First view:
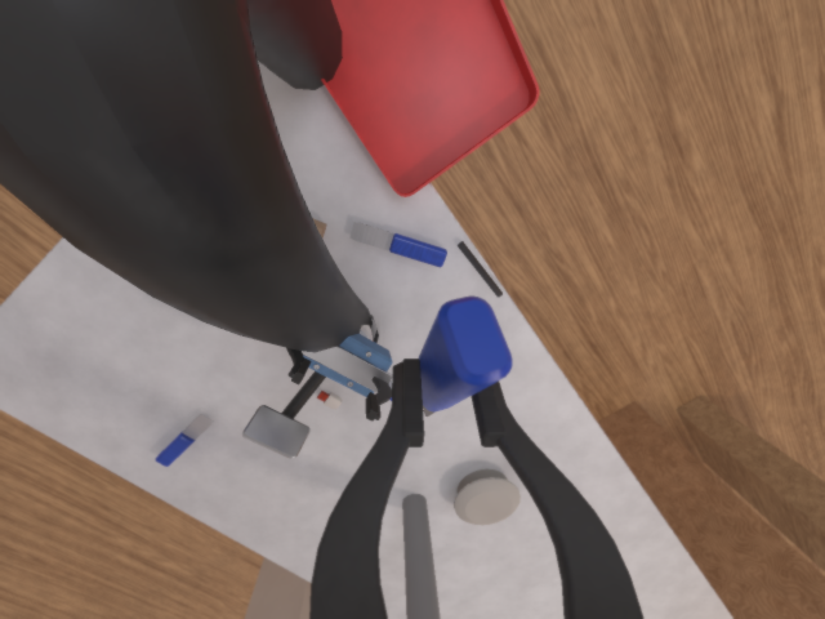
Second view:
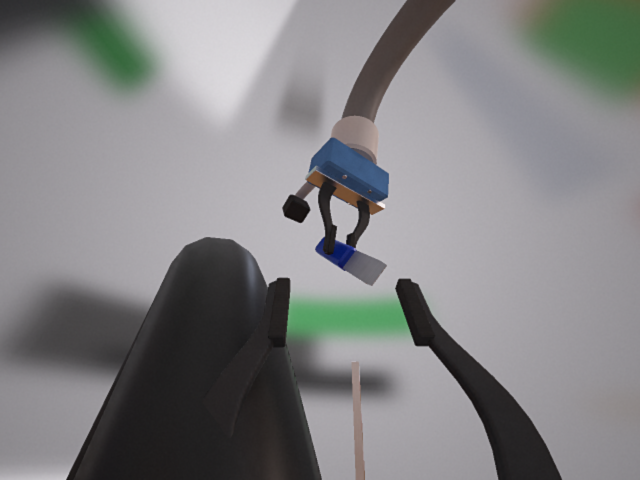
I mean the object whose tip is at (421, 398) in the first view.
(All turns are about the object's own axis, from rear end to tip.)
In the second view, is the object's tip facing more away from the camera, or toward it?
Toward
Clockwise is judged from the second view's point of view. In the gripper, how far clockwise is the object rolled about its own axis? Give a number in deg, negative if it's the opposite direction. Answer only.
16
